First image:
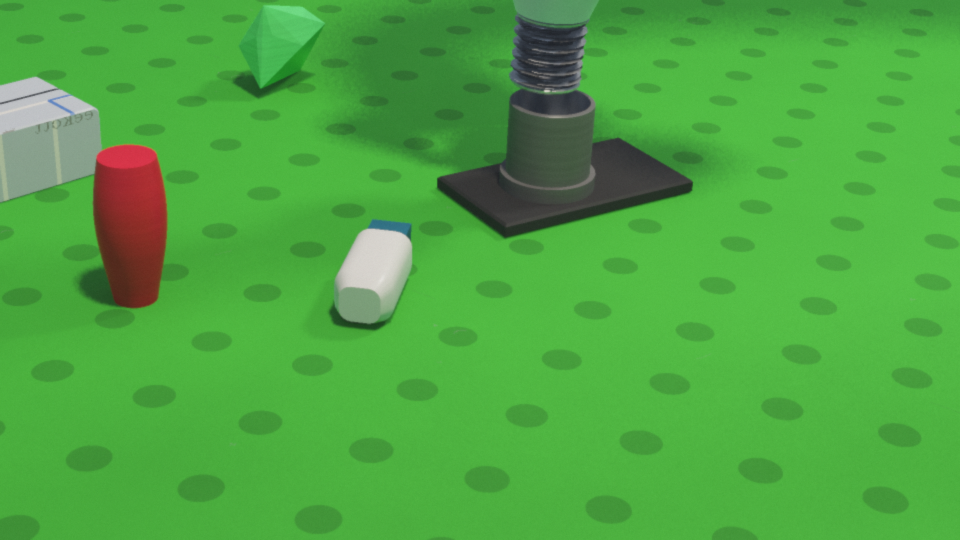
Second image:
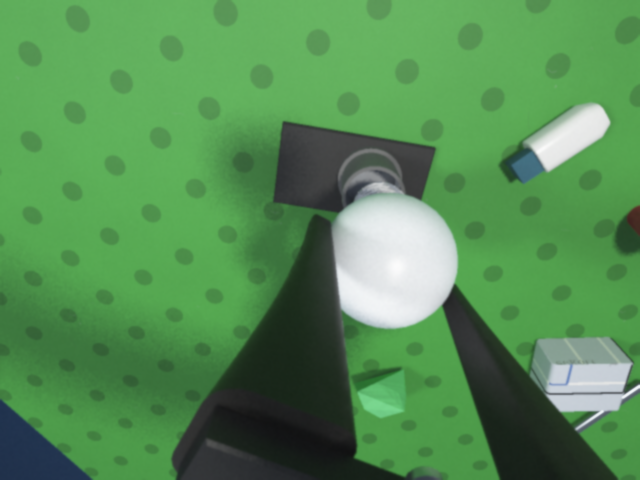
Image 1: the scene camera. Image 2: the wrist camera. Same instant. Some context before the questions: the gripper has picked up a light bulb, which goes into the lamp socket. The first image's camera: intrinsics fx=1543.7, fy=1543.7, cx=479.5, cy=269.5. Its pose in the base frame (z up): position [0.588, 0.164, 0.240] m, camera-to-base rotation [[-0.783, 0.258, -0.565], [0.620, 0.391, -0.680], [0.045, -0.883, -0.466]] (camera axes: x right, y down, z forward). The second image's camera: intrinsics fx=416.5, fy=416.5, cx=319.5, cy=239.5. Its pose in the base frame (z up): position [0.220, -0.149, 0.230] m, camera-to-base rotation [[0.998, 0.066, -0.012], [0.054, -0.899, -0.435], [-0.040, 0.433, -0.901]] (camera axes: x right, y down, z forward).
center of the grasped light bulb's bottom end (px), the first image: (544, 82)
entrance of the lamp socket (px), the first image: (552, 100)
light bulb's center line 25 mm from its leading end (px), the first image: (552, 14)
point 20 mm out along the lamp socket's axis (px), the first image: (556, 47)
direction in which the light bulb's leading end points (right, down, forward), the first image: [-0.09, 0.89, 0.46]
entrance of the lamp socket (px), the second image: (373, 197)
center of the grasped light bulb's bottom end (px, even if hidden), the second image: (379, 206)
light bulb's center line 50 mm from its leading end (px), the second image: (386, 253)
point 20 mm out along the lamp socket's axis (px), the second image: (377, 212)
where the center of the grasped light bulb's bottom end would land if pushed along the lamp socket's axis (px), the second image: (378, 201)
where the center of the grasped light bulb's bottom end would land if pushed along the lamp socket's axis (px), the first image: (543, 100)
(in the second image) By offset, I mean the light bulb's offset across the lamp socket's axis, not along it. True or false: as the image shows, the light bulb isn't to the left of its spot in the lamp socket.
True
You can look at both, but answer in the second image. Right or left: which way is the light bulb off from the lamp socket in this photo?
It's off to the right.
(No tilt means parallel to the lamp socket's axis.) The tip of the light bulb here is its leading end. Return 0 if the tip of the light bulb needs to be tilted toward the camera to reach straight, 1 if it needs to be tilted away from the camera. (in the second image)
0
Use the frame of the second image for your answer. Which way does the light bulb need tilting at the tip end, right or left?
Left
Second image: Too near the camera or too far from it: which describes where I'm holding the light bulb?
Too far from it.
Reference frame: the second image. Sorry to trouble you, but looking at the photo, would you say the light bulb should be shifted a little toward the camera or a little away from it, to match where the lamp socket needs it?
toward
